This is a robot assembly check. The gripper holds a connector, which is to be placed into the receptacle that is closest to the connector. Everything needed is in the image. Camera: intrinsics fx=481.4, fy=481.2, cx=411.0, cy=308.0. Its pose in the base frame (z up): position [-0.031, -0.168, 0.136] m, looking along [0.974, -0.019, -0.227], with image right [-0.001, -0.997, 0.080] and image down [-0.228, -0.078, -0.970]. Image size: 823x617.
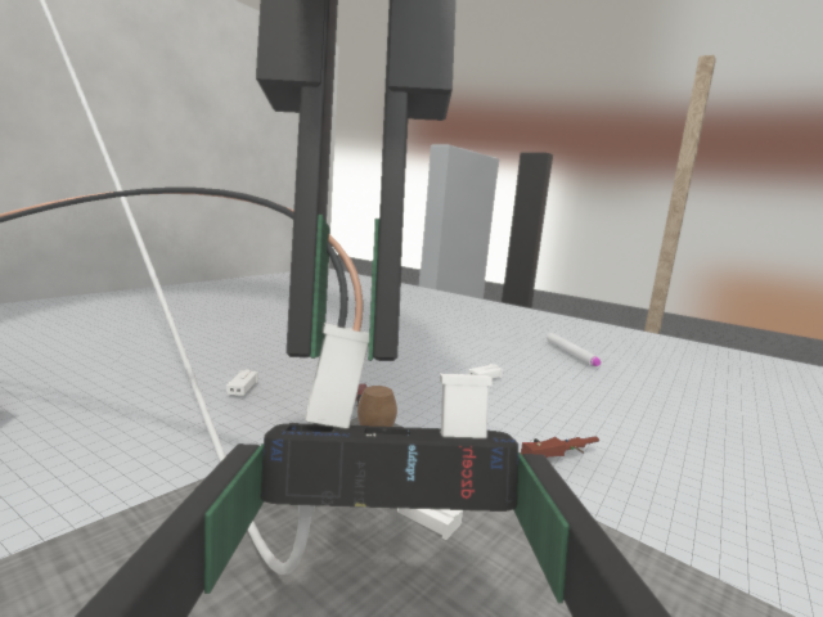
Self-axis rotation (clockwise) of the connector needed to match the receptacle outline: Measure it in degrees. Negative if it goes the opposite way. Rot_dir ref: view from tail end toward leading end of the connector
12
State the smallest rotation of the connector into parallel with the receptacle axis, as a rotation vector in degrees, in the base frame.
[-11, 4, 3]
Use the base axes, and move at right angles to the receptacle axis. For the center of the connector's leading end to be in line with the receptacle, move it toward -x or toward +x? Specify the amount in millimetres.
2 mm -x
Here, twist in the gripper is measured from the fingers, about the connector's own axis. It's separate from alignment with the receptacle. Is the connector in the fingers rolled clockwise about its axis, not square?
no
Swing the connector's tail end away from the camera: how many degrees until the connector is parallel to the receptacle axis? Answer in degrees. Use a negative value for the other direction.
5
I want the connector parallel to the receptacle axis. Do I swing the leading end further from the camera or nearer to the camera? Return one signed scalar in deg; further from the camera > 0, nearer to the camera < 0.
-5
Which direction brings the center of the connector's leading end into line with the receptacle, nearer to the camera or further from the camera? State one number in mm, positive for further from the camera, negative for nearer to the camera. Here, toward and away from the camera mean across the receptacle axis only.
-2
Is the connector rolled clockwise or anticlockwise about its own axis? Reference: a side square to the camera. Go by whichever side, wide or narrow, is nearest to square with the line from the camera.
anticlockwise
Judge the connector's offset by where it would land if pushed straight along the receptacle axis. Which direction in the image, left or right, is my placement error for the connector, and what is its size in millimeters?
Right, 4 mm
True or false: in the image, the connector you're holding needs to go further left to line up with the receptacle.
True
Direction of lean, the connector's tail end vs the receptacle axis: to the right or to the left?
right
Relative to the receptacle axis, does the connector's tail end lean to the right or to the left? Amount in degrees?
10° right
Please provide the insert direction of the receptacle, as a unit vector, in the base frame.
[-0.28, -0.03, -0.96]
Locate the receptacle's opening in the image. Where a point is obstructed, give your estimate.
x=310, y=428
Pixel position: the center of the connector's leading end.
x=326, y=422
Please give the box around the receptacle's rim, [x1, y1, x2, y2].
[284, 425, 335, 432]
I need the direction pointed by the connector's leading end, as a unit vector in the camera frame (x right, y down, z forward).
[-0.23, 0.97, 0.01]
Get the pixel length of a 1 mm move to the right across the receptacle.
3.9
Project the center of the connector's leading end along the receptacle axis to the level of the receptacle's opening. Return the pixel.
x=326, y=427
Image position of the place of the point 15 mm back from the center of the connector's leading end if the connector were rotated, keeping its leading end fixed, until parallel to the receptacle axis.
x=329, y=365
